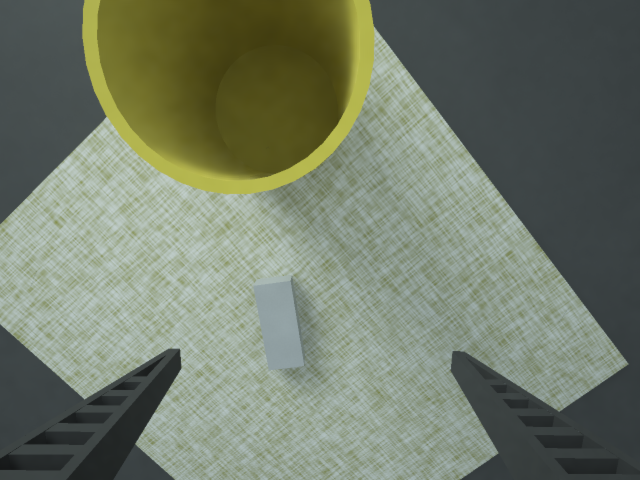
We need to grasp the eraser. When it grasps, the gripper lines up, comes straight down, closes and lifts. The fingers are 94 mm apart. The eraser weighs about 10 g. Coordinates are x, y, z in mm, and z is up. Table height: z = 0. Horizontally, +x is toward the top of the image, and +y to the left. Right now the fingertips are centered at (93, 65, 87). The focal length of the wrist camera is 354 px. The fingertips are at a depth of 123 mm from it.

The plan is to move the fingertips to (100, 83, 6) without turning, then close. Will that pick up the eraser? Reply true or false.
false

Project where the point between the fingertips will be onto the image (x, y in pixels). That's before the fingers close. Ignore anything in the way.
(284, 272)

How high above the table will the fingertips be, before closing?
6 mm
